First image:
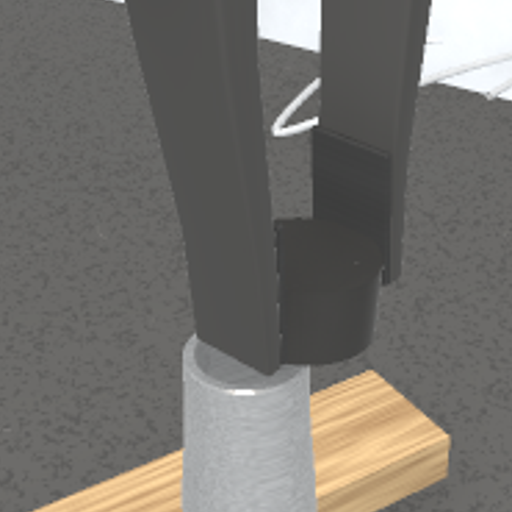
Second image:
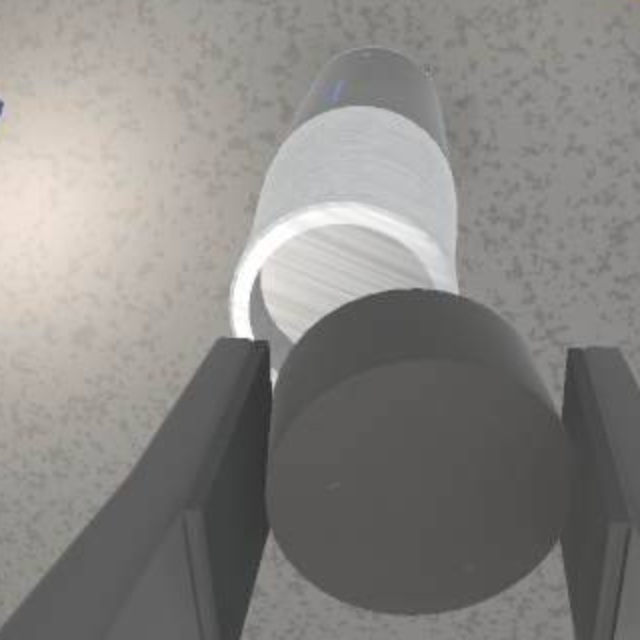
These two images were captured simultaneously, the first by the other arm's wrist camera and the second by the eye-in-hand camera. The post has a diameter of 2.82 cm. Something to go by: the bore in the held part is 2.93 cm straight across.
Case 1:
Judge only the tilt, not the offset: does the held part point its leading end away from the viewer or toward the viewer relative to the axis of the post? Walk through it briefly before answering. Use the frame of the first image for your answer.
Leading end at [301, 324]
10 mm back along its center line: [305, 284]
If it were straight, that would be at [302, 285]
The difference has a component of 1.3 px away from the viewer
At about 2.63 px/mm, that's 1.3 / 2.63 = 0.5 mm
Its rear end leans asin(0.5 / 10) = 3° that way, so its leading end points toward the viewer
Answer: Toward
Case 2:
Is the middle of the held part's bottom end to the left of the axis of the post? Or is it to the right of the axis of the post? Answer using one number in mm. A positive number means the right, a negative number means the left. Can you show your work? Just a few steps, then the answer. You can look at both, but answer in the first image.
Leading end at [301, 324], post at [246, 352]
Gap along the axis ≈ 7.5 mm
Pushed straight on, it lands at [301, 352]
Its miss has a component of 55.1 px to the right
Scale that way ≈ 4.56 px/mm
Offset = 55.1 / 4.56 = 12.1 mm
Answer: +12.1
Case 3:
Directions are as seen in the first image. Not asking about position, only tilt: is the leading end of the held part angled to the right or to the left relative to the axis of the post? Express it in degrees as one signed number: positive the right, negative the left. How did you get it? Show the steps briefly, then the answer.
Leading end at [301, 324]
10 mm back along its center line: [305, 284]
If it were straight, that would be at [302, 285]
The difference has a component of 3.0 px to the right
At about 4.7 px/mm, that's 3.0 / 4.7 = 0.6 mm
Its rear end leans asin(0.6 / 10) = 3° that way, so its leading end points to the left
Answer: -3
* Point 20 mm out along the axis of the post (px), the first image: [245, 275]
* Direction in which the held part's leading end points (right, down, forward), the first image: [-0.06, 0.89, 0.45]
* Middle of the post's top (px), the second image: [343, 315]
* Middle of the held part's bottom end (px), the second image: [408, 413]
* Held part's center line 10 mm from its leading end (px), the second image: [416, 459]
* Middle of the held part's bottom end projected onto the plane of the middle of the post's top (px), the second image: [407, 383]
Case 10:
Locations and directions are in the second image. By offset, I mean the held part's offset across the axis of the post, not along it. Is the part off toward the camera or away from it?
away
